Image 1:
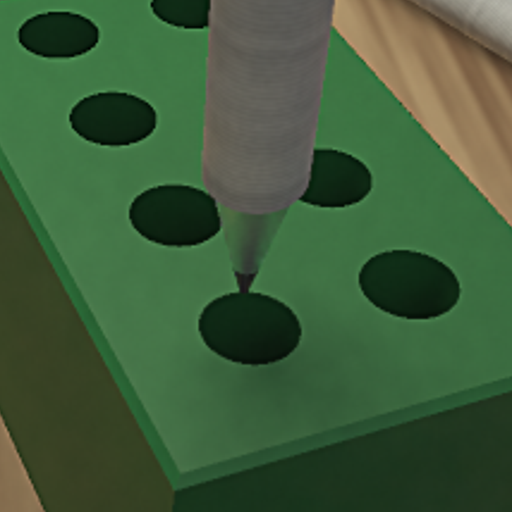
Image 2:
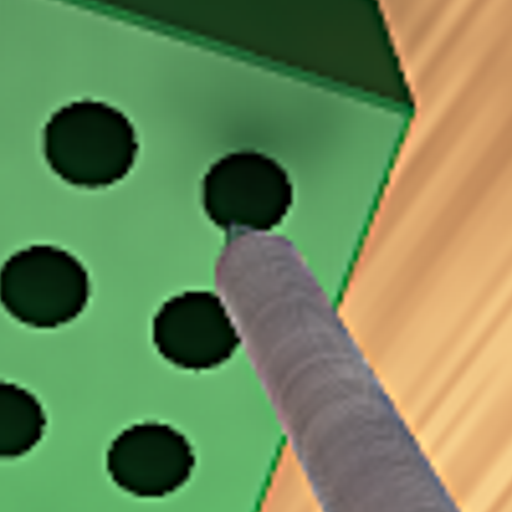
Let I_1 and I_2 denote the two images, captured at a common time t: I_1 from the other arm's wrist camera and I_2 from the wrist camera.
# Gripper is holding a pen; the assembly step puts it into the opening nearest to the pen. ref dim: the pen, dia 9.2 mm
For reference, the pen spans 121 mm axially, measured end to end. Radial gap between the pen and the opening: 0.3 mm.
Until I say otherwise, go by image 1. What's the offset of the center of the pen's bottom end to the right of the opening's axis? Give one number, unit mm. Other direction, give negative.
-1.1

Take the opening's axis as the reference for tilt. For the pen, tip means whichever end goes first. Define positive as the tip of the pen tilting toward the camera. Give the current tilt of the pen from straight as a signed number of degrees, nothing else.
-8

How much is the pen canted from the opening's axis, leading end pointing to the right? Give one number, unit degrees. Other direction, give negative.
2

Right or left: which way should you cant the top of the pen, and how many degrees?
Right, 2 degrees

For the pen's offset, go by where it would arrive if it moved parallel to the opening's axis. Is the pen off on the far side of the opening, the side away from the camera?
Yes

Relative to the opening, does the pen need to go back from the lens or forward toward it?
Forward toward the lens, 3.1 mm.

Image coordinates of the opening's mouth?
(249, 327)

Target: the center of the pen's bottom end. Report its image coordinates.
(243, 289)

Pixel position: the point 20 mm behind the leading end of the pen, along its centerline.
(257, 146)

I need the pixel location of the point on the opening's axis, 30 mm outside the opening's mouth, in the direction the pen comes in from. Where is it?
(290, 68)

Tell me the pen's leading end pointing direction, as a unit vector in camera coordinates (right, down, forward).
[0.08, 0.57, 0.82]

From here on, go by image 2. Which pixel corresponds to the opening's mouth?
(246, 193)

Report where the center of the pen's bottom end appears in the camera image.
(231, 224)

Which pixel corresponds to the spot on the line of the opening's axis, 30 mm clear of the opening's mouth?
(260, 308)

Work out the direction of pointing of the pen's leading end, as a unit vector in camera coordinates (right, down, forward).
[-0.32, -0.39, 0.86]

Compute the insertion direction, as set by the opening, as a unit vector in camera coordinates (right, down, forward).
[-0.19, -0.46, 0.87]

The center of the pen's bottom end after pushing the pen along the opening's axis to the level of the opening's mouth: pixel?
(231, 217)

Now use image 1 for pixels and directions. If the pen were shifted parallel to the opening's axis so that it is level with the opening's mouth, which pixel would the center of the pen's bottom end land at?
(241, 303)
